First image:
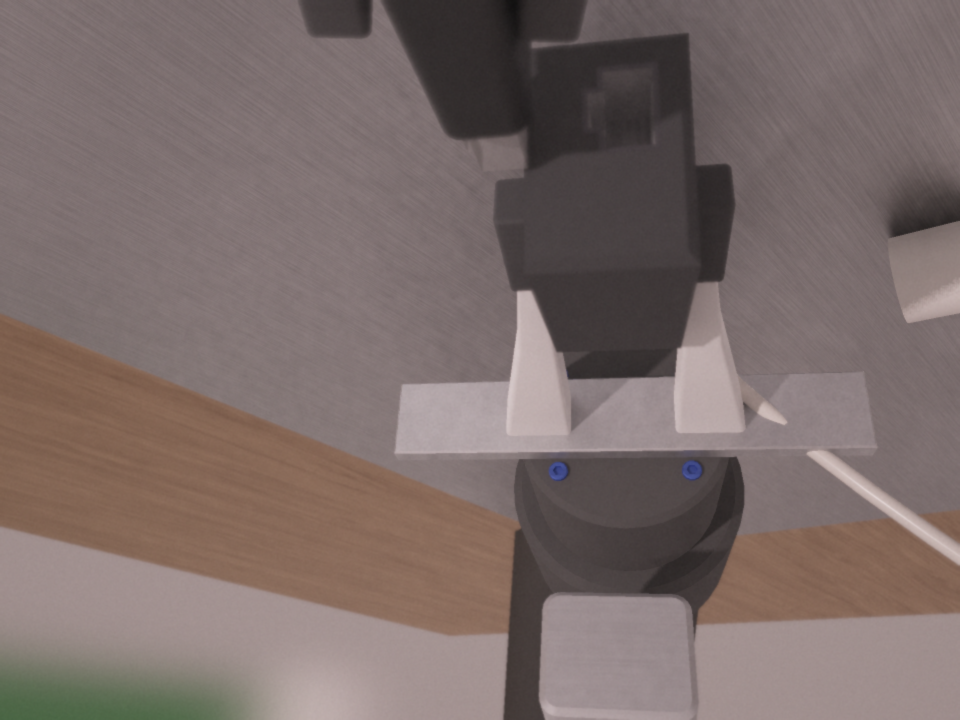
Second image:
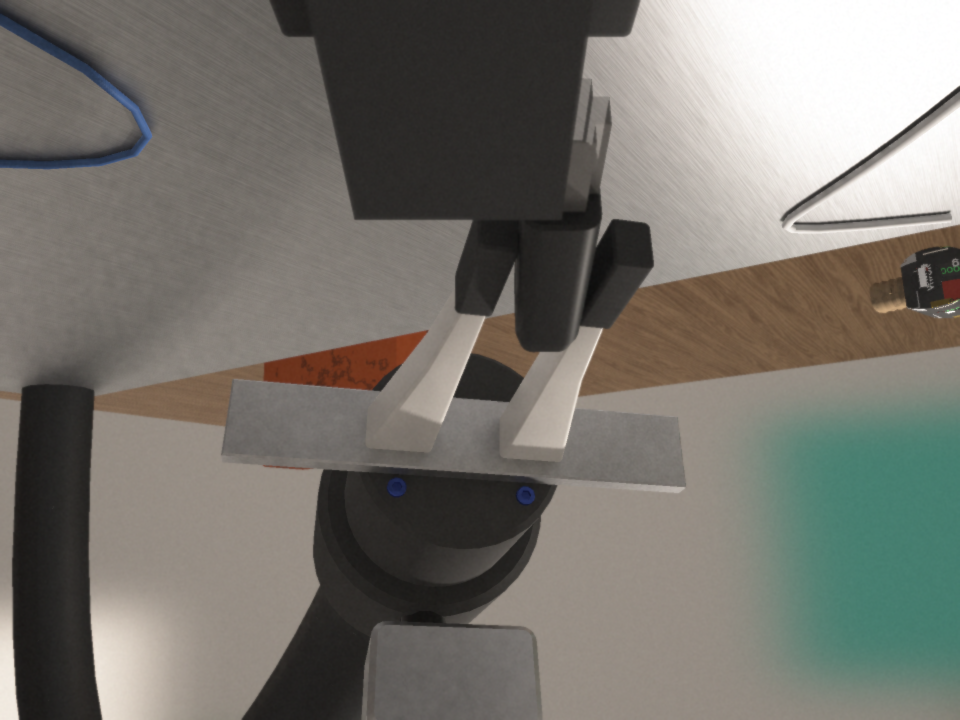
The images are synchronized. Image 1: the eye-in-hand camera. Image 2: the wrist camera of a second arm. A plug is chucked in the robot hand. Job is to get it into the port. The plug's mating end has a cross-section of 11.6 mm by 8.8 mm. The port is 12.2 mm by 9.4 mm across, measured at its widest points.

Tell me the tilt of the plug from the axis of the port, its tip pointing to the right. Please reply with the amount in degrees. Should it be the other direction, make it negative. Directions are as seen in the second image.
0
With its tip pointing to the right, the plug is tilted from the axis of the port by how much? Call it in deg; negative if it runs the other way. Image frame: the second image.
0
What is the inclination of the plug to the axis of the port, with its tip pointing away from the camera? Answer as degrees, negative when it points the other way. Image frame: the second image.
0
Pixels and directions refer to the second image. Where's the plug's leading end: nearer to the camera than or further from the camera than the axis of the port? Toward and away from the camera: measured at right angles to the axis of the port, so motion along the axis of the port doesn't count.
Nearer
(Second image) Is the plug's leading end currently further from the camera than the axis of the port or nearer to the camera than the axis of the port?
Nearer
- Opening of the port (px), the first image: (628, 107)
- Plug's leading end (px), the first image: (505, 134)
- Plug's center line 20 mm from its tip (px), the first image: (479, 57)
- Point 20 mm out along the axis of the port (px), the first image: (627, 24)
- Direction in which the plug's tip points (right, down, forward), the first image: [0.19, 0.21, 0.96]
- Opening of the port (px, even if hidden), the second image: (436, 82)
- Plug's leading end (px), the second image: (570, 109)
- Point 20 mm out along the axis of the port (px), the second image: (442, 178)
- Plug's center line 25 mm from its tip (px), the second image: (556, 221)
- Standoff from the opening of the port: 0.001 m
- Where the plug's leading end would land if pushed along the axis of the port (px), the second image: (571, 101)
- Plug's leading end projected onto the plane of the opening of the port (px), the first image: (506, 138)
